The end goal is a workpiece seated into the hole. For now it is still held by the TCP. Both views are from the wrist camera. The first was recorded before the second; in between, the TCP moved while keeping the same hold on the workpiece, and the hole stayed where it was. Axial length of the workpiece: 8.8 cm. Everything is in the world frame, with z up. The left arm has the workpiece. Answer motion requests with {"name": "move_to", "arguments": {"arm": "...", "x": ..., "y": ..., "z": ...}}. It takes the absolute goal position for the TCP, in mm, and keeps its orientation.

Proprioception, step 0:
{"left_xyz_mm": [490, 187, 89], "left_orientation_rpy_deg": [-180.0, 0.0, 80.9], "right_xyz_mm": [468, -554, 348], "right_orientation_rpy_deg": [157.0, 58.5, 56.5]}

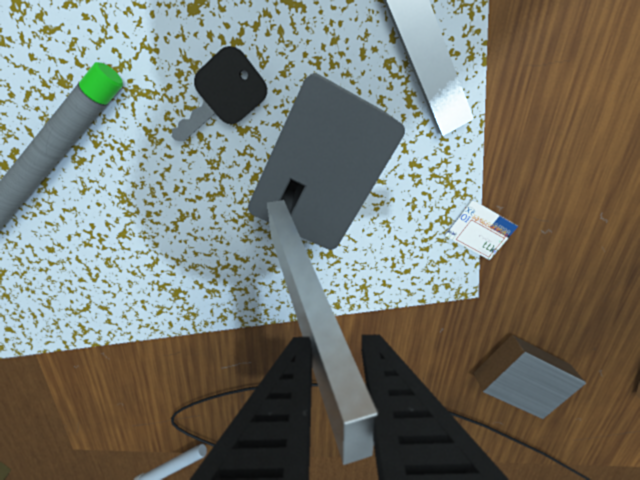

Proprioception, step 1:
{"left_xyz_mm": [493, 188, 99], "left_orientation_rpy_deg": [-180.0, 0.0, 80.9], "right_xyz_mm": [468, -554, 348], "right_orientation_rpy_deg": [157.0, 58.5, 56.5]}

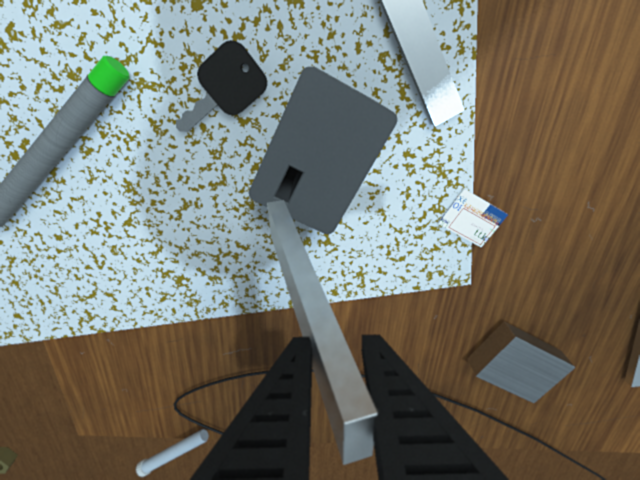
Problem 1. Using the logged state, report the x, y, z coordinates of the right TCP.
[468, -554, 348]

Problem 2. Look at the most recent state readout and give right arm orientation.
[157.0, 58.5, 56.5]

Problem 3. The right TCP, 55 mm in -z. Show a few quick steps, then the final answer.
Now at [468, -554, 348]
Move by [0, 0, -55]
x: 468 + 0 = 468
y: -554 + 0 = -554
z: 348 - 55 = 293
Answer: {"name": "move_to", "arguments": {"arm": "right", "x": 468, "y": -554, "z": 293}}

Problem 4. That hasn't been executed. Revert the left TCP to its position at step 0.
{"name": "move_to", "arguments": {"arm": "left", "x": 490, "y": 187, "z": 89}}
